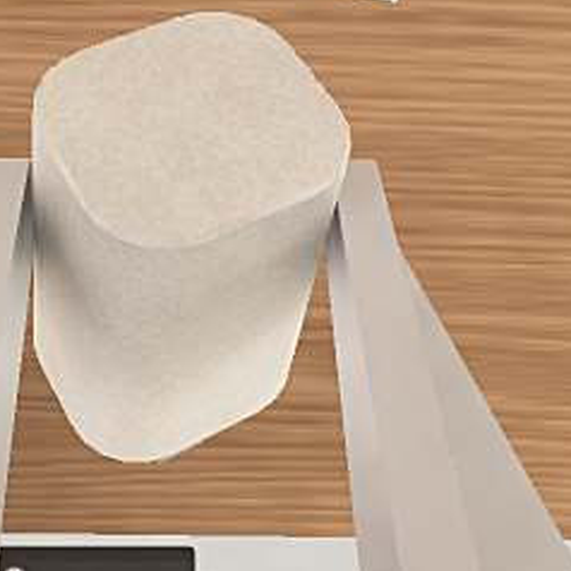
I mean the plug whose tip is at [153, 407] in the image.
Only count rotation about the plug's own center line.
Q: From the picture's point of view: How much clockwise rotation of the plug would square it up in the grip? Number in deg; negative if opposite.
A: 29.0
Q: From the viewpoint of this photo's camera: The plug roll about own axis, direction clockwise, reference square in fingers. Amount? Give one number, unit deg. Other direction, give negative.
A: -29.0
